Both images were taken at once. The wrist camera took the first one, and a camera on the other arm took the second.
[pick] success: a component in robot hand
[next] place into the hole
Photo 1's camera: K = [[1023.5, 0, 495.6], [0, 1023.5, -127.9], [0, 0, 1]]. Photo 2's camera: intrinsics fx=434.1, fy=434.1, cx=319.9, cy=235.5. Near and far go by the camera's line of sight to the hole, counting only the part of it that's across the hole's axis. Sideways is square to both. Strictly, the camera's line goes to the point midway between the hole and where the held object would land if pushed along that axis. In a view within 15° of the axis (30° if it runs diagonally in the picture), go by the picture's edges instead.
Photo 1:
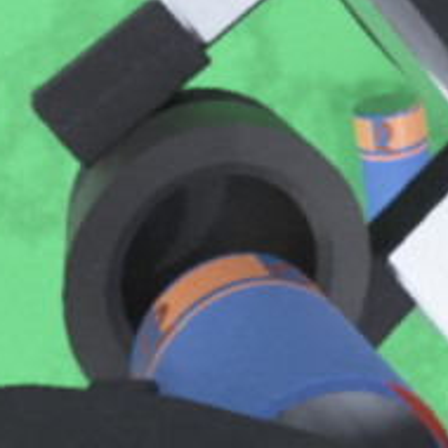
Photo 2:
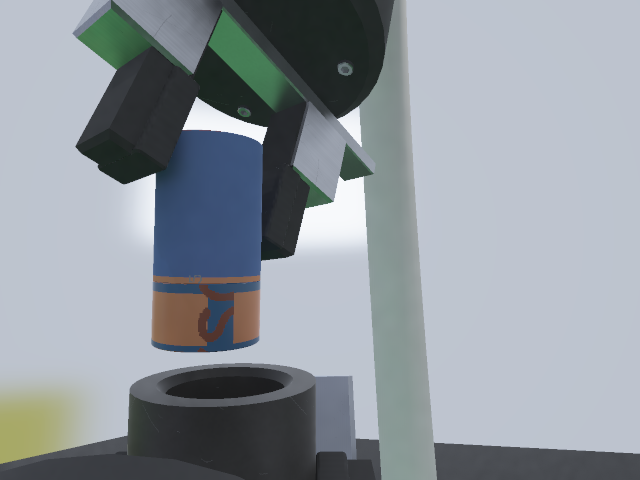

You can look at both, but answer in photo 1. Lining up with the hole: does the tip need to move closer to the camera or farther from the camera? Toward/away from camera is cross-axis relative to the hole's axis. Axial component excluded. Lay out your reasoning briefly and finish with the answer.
Photo 1: tip at (233, 353), hole at (224, 276)
Photo 2: tip at (206, 341), hole at (226, 380)
Let g be the gap along the axis, d the offset away from photo 1's camera, and s the offset to the right in photo 1
s ≈ -2.5 mm
In photo 1 it looks 9.5 mm out along the axis: 0.32 g + 0.95 d + 0.02 s = 9.5
In photo 2 it looks 9.4 mm out along the axis: 0.98 g + 0.11 d - 0.19 s = 9.4
Solving: g = 8.3 mm, d = 7.3 mm
=> closer
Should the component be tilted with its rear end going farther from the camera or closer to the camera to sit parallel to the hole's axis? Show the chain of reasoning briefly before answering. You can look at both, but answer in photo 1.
Tip at (233, 353)
20 mm back along its center line: (263, 408)
If it were straight, that would be at (256, 417)
The difference has a component of 5.0 px closer to the camera
At about 8.41 px/mm, that's 5.0 / 8.41 = 0.6 mm
Its rear end leans asin(0.6 / 20) = 2° that way, so its tip points farther from the camera
=> farther
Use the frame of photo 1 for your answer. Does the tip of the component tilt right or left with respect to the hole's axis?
left
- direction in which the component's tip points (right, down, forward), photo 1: [-0.40, 0.11, 0.91]
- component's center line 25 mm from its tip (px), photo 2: (209, 241)
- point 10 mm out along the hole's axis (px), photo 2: (227, 337)
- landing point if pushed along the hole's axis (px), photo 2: (206, 376)
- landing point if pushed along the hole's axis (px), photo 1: (225, 331)
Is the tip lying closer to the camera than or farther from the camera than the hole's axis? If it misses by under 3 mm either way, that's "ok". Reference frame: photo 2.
farther
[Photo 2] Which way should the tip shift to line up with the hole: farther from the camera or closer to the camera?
closer
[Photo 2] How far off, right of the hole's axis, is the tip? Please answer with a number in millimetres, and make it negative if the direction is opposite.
-4.9
